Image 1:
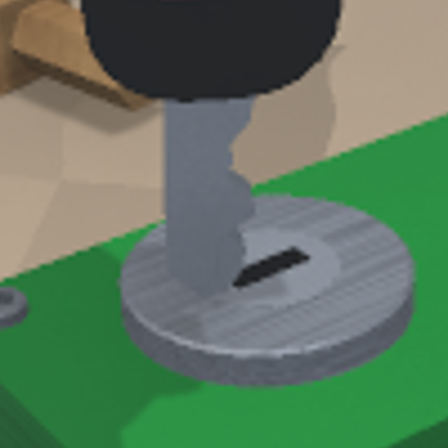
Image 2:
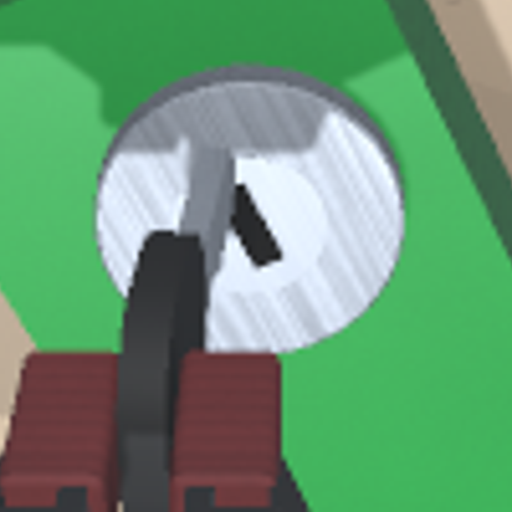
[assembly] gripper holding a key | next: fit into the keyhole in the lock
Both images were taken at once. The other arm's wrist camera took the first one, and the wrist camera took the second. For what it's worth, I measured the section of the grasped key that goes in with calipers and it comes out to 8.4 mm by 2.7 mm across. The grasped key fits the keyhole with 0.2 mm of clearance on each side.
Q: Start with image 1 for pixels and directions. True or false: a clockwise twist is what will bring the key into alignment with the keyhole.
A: False
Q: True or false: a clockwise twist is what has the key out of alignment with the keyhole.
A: True
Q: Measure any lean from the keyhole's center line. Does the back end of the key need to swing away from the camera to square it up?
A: Yes
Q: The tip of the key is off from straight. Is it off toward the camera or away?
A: away
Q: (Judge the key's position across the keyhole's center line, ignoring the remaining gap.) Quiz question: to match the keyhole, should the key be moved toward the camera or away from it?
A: Away from it
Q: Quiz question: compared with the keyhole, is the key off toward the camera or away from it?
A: Toward it
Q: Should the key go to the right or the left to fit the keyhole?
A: It should go to the right.
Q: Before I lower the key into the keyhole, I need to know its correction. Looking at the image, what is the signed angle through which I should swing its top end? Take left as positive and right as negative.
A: 3°
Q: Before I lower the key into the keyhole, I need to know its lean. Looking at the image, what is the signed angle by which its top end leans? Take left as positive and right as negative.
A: -3°
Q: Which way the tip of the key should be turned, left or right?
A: It should be turned to the right.
